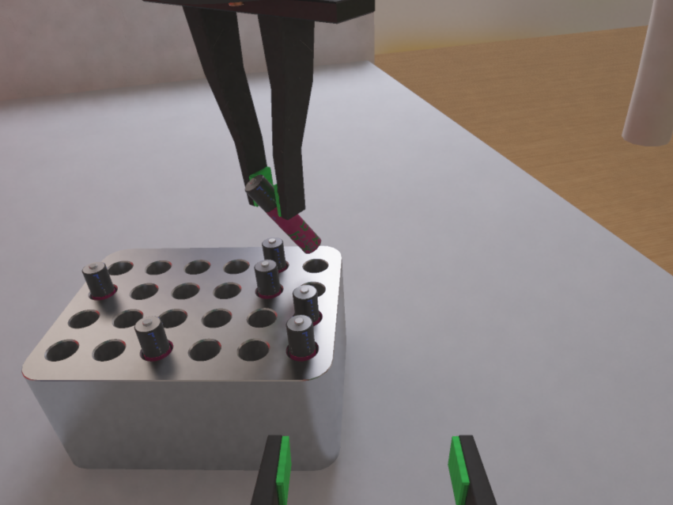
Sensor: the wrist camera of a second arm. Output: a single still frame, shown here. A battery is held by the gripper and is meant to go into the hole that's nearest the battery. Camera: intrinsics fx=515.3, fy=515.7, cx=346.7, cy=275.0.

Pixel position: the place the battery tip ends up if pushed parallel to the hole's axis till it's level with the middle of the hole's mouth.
[314, 266]
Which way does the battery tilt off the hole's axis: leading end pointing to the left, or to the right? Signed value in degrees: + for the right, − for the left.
32
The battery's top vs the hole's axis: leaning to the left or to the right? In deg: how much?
32 degrees left
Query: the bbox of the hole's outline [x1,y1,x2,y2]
[303, 259, 327, 272]
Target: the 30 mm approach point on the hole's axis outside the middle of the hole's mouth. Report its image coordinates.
[310, 212]
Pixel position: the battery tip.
[312, 246]
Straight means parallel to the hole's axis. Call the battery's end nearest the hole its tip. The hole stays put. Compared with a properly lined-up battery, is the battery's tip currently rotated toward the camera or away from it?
The tip is rotated 6° away from the camera.
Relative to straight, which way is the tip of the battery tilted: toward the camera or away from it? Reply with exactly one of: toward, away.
away
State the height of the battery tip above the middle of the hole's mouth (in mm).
11.8
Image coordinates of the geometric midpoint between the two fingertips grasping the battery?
[276, 206]
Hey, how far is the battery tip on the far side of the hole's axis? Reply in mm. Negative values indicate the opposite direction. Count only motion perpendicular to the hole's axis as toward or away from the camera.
-0.5
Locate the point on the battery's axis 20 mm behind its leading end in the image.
[287, 219]
